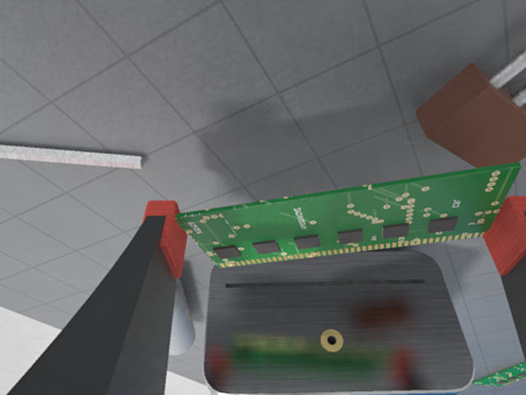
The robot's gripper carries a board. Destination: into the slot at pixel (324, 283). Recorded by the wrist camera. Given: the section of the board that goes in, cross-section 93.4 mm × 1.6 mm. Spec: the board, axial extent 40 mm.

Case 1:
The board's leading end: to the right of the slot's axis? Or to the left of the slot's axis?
right

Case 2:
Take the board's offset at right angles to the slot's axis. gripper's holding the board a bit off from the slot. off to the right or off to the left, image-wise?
to the right

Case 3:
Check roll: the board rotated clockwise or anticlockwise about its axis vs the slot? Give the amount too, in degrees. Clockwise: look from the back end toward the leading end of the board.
clockwise, 1°

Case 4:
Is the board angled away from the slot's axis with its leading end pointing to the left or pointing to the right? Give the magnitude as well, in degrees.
right, 10°

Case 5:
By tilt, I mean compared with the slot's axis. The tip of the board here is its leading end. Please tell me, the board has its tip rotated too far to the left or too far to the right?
Too far to the right.

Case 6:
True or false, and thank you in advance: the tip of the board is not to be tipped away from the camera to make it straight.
True

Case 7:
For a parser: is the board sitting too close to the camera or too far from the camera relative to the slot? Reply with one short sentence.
It is too close to the camera.

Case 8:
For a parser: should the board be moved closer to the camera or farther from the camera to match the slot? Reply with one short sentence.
It should be moved farther from the camera.
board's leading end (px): (343, 251)
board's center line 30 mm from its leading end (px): (334, 210)
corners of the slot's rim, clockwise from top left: (229, 283), (420, 279), (421, 283), (228, 287)
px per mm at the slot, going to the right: 2.2
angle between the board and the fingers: 83°
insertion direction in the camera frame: [0.02, 0.64, 0.77]

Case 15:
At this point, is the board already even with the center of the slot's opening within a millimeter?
no
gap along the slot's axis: 4.7 cm
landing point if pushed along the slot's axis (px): (329, 307)
